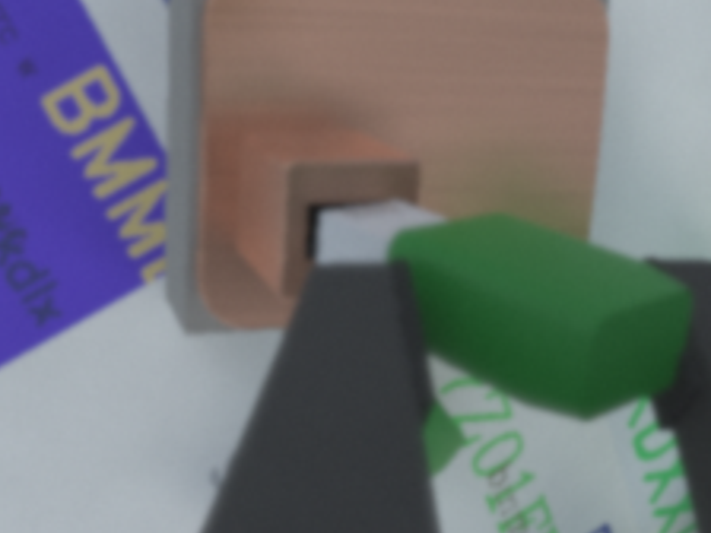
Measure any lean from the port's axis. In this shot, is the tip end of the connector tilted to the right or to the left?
It's tilted to the left.
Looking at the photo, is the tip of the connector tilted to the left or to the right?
To the left.
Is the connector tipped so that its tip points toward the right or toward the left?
Its tip points toward the left.
